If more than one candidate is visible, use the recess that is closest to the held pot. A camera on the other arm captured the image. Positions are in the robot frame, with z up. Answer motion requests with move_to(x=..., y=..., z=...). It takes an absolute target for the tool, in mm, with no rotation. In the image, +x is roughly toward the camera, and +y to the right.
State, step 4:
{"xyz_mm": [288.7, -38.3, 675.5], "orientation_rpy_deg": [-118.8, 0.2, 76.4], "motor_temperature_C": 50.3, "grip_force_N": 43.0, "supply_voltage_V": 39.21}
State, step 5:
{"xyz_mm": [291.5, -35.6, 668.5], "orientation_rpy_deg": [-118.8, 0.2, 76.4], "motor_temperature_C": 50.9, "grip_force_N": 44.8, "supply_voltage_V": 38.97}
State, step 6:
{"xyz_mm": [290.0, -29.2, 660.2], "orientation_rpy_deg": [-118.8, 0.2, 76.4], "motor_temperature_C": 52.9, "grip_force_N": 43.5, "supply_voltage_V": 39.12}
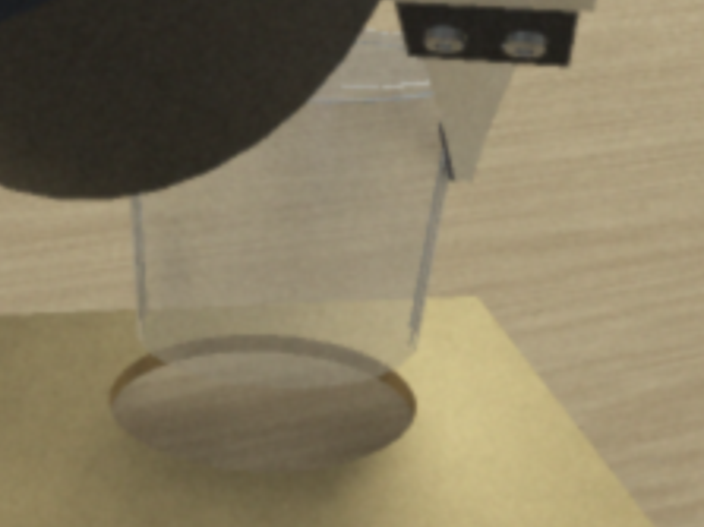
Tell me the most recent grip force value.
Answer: 43.5 N

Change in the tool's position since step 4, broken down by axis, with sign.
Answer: [1.3, 9.1, -15.3]
